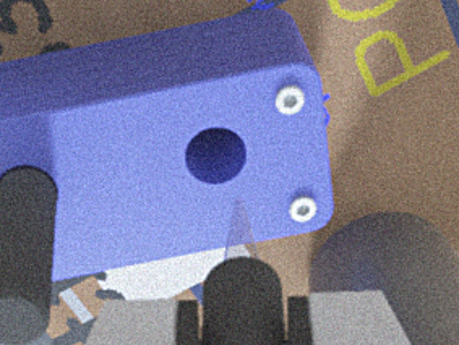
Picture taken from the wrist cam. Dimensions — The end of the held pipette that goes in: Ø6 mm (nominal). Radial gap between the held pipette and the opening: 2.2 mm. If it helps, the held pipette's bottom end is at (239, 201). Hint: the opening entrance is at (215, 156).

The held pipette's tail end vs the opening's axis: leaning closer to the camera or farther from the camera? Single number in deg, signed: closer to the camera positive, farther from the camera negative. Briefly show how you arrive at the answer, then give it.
Tip at (239, 201)
30 mm back along its center line: (243, 323)
If it were straight, that would be at (268, 323)
The difference has a component of 4.8 px closer to the camera
At about 6.7 px/mm, that's 4.8 / 6.7 = 0.7 mm
Its tail end leans asin(0.7 / 30) = 1° that way, so its tip points farther from the camera
Answer: +1
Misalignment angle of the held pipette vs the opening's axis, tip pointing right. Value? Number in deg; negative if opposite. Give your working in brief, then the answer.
Tip at (239, 201)
30 mm back along its center line: (243, 323)
If it were straight, that would be at (268, 323)
The difference has a component of 24.4 px left
At about 8.38 px/mm, that's 24.4 / 8.38 = 2.9 mm
Its tail end leans asin(2.9 / 30) = 6° that way, so its tip points right
Answer: +6
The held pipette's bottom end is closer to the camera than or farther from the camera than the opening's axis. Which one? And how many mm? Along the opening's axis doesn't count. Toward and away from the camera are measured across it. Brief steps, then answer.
Tip at (239, 201), opening at (215, 156)
Gap along the axis ≈ 24.2 mm
Pushed straight in, it lands at (222, 128)
Its miss has a component of 25.4 px closer to the camera
Scale that way ≈ 5.62 px/mm
Offset = 25.4 / 5.62 = 4.5 mm
Answer: Closer, 4.5 mm
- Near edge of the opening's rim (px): (209, 127)
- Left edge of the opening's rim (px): (185, 163)
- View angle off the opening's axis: 27°
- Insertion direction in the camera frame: [-0.09, -0.63, 0.77]
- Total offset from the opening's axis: 4.9 mm
